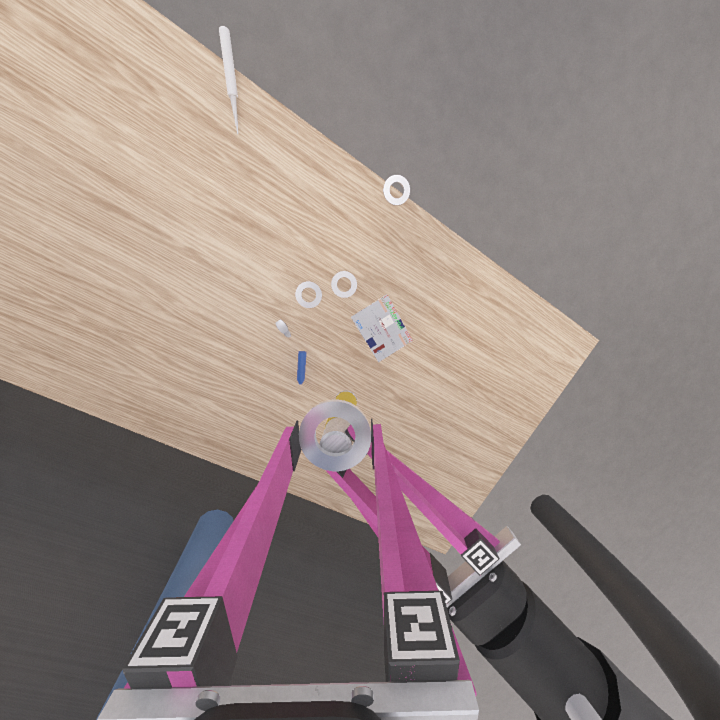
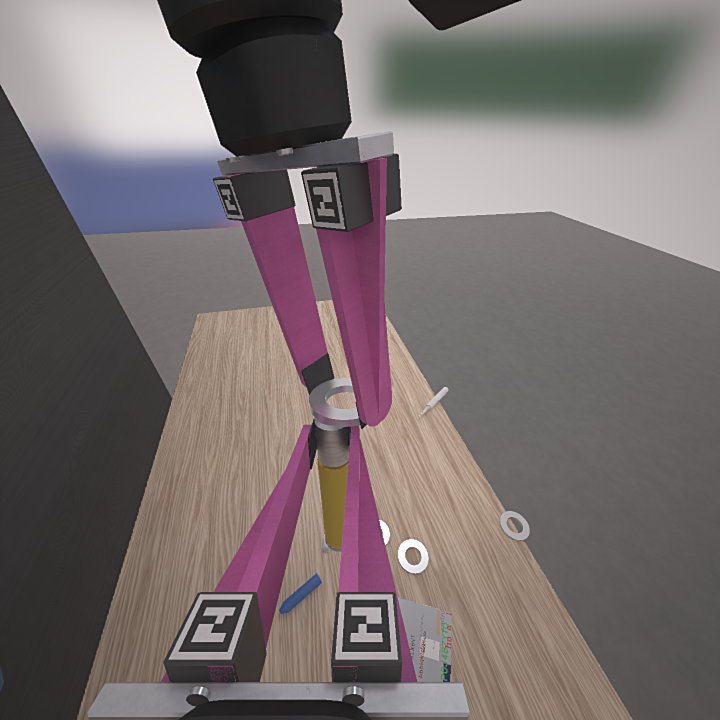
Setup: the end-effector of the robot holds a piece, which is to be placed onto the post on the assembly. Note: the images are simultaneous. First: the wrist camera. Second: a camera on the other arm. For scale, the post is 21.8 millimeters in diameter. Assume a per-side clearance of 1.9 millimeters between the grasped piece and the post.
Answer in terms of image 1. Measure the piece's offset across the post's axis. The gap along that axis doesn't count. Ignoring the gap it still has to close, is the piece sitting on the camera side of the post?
Yes
